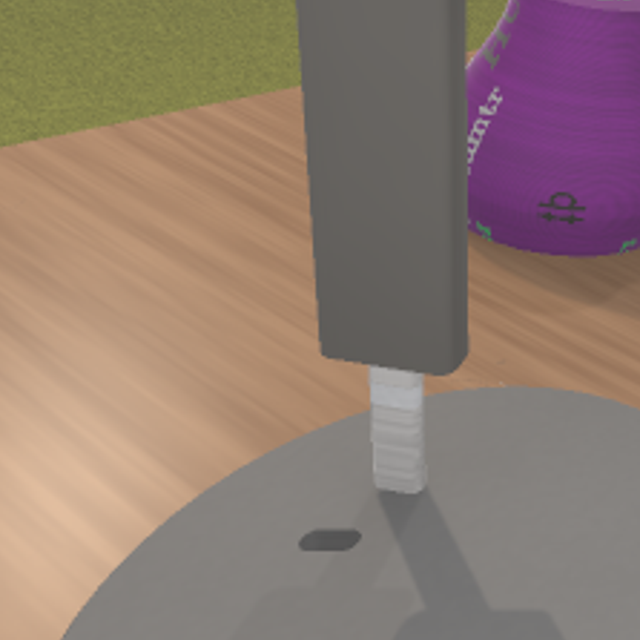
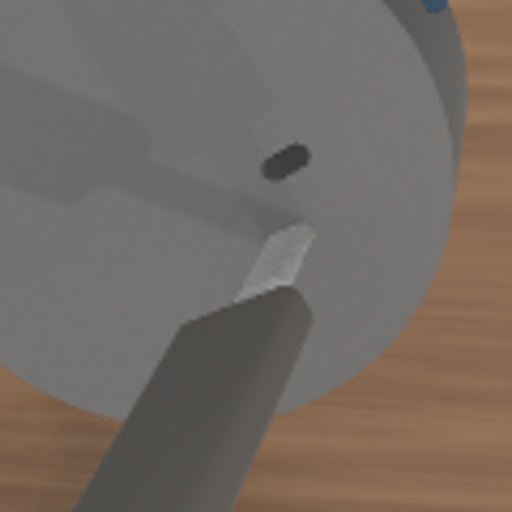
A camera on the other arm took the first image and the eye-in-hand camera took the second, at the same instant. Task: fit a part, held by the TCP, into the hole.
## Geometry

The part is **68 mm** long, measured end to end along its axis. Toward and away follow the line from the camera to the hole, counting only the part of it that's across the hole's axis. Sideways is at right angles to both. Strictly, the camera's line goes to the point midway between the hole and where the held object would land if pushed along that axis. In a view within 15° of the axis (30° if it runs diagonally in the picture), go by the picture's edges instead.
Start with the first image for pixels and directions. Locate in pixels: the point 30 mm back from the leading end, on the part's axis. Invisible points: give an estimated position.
[385, 74]

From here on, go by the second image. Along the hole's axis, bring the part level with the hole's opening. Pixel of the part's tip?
[292, 235]

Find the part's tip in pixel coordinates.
[291, 237]

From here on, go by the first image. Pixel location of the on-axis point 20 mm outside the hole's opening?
[277, 264]

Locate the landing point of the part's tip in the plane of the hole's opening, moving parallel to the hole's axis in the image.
[400, 487]

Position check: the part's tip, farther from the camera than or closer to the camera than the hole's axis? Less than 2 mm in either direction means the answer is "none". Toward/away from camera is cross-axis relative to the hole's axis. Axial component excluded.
Farther

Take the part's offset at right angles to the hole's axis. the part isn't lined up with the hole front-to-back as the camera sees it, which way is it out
back, away from the camera

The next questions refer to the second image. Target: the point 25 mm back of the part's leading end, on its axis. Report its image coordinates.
[165, 482]

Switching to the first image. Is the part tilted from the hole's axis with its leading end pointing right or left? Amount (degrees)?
Left, 5 degrees

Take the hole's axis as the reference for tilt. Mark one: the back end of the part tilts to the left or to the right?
right

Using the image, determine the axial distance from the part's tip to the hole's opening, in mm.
0.3 mm

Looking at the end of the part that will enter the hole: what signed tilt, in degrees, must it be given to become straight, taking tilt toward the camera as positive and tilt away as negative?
3°

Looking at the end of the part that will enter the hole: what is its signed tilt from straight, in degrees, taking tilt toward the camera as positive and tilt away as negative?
-3°

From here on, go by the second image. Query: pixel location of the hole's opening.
[285, 162]

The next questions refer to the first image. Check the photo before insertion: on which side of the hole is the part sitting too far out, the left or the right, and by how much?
The right, 4.7 mm

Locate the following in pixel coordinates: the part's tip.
[400, 483]

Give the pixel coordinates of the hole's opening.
[330, 540]
